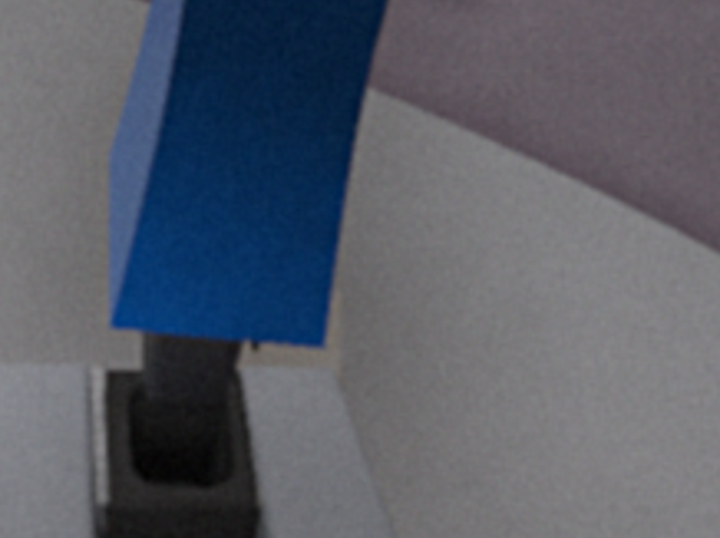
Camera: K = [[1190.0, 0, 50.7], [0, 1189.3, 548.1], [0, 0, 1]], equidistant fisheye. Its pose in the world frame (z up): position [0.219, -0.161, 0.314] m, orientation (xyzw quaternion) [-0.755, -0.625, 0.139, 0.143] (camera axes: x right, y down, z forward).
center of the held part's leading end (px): (181, 376)
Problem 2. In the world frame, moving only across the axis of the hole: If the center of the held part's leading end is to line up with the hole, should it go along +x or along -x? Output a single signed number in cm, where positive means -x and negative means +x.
-0.21
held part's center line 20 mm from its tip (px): (236, 114)
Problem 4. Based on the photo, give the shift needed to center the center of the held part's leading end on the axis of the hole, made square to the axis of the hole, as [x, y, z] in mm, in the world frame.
[2.1, -0.3, 0.5]
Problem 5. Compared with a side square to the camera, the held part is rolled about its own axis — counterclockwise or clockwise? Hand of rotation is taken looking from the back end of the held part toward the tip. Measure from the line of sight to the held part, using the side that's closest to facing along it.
counterclockwise
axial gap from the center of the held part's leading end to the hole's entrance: 0.29 cm
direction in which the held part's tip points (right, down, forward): [-0.07, 0.60, 0.80]
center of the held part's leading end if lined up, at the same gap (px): (184, 401)
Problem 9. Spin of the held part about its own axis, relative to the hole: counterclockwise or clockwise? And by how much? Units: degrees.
clockwise, 2°
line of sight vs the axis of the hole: 42°
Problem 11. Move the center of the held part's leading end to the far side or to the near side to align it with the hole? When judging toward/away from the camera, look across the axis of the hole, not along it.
near side
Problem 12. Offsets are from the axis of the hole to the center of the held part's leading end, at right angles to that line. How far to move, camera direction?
2.2 mm toward the camera.
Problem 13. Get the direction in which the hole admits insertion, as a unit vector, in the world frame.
[0.22, -0.07, -0.97]
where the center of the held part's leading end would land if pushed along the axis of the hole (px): (177, 406)
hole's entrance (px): (180, 431)
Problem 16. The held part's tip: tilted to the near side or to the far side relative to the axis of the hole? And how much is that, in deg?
near side, 1°
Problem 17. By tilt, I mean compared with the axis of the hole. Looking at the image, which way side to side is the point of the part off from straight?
Left
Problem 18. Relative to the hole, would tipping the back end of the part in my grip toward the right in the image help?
No
